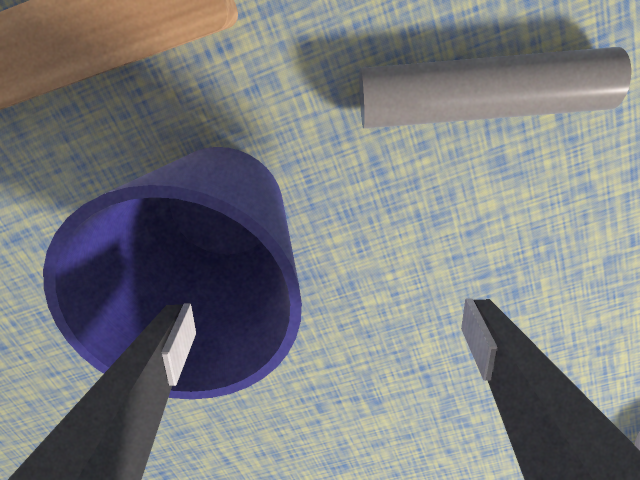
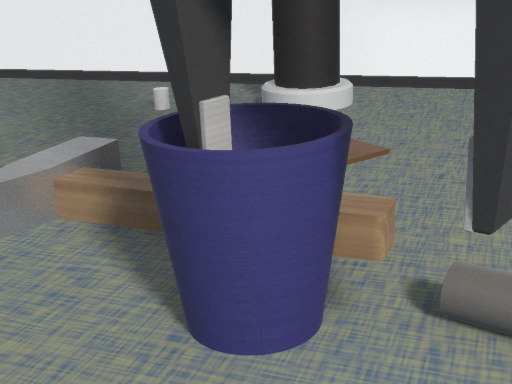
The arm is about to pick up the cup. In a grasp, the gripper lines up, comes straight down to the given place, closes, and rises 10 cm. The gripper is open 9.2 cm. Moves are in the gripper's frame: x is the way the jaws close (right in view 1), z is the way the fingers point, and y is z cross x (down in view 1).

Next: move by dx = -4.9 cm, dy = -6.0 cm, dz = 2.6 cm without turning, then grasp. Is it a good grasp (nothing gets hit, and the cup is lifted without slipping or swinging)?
No.
